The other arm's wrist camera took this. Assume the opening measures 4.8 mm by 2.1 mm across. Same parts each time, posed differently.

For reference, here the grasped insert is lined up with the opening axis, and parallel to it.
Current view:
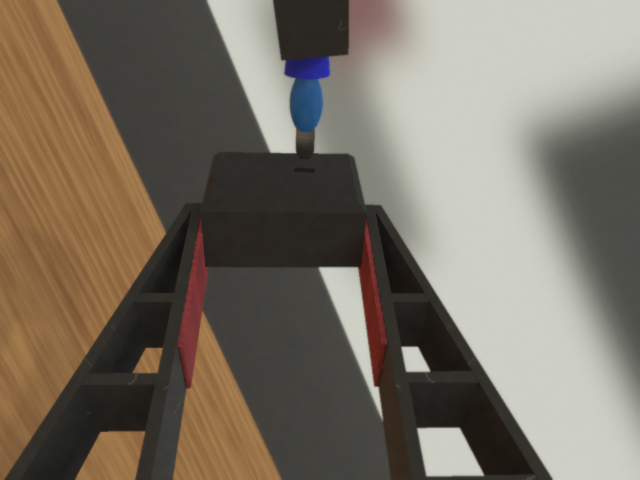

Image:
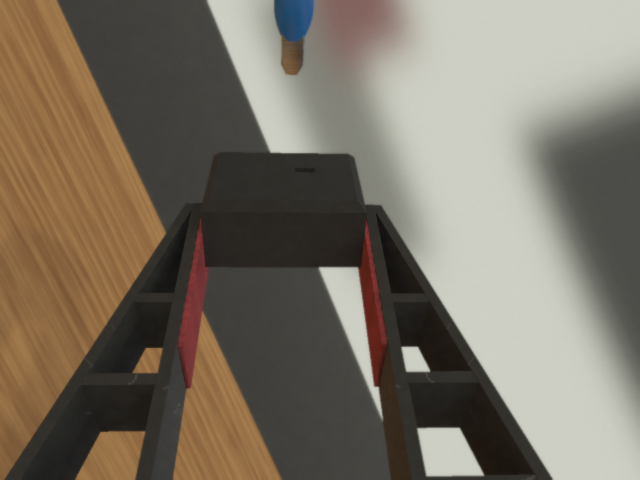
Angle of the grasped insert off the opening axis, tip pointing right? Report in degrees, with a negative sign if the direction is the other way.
-1
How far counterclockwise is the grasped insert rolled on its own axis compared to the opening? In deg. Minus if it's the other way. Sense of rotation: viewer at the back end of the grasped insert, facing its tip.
4
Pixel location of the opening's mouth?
(304, 169)
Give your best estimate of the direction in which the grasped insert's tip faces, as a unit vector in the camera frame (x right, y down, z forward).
[-0.06, 0.75, 0.66]

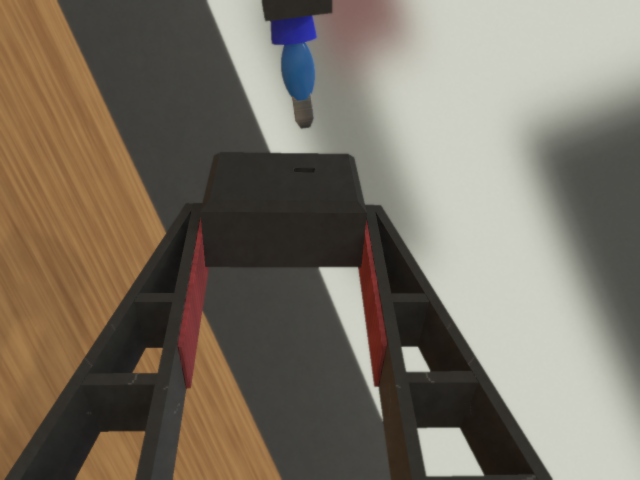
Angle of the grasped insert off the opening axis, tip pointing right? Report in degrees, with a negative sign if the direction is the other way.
9
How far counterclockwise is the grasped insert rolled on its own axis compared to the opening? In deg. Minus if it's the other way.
4
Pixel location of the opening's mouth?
(304, 169)
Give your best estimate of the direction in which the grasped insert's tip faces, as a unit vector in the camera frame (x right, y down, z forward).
[0.12, 0.83, 0.54]

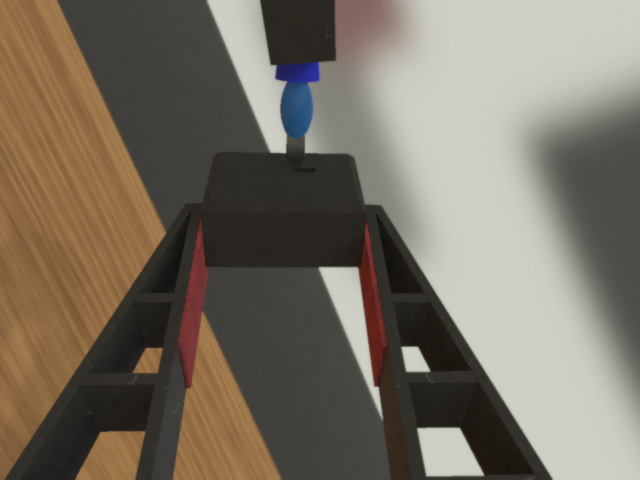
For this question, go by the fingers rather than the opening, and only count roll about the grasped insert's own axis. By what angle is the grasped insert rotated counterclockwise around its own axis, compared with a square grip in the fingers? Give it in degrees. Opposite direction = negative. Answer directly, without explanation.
0
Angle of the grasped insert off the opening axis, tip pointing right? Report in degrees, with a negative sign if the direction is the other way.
0
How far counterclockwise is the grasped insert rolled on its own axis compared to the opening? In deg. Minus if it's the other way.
-2
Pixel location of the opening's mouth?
(304, 169)
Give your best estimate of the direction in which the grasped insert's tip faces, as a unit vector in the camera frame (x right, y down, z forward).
[-0.04, 0.89, 0.45]

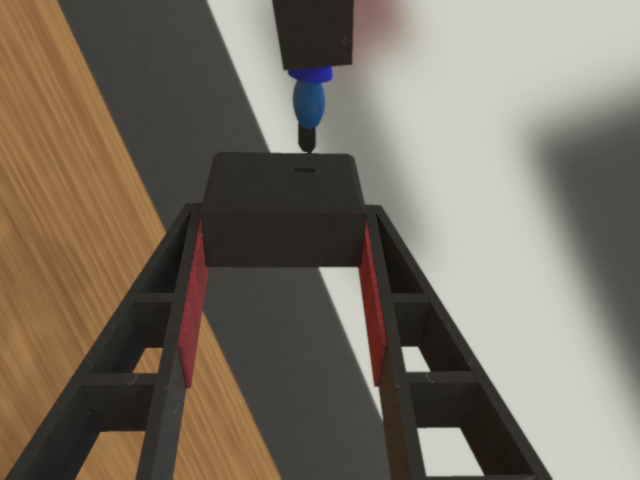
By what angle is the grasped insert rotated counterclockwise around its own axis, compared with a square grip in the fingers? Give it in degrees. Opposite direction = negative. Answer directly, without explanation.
-22
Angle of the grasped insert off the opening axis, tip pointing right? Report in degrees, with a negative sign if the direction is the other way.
0
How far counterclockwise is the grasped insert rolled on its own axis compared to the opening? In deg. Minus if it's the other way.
-22
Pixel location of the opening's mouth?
(304, 169)
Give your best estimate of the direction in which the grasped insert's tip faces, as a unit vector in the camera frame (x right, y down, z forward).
[-0.03, 0.71, 0.71]

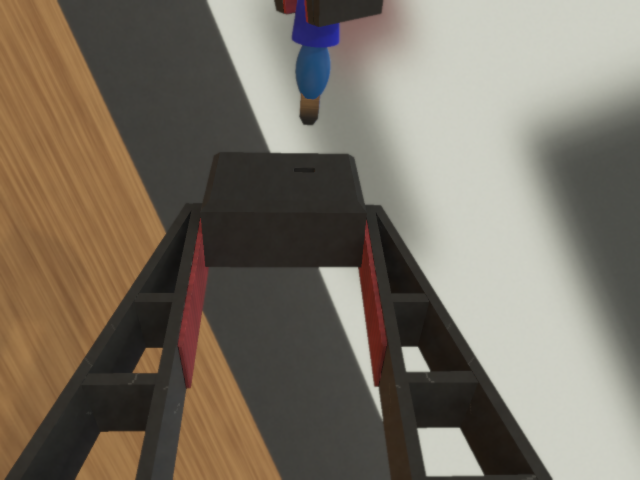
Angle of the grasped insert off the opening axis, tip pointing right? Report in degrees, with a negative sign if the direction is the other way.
-3
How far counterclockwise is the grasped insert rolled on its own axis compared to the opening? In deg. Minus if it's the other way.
-2
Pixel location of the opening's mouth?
(304, 169)
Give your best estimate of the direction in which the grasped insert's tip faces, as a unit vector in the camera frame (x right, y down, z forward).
[-0.08, 0.73, 0.68]

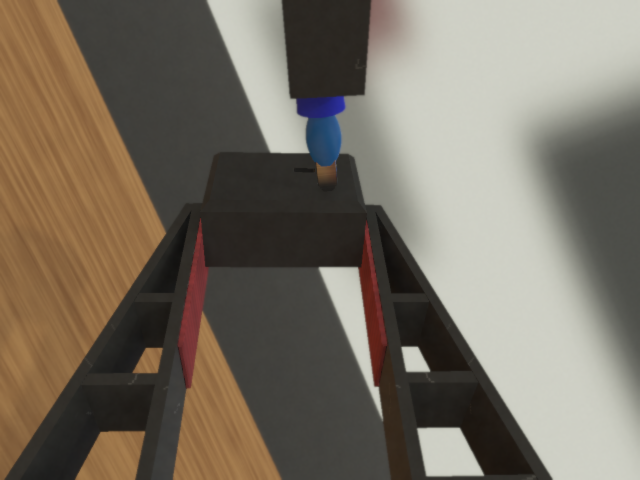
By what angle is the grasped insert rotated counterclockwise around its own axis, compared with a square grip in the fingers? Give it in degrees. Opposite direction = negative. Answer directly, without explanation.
-1
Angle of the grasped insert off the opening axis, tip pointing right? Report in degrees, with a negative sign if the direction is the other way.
7
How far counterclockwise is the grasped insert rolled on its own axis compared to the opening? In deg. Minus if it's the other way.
0
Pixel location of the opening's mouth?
(304, 169)
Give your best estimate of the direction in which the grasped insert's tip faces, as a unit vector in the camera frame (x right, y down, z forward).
[0.09, 0.75, 0.65]
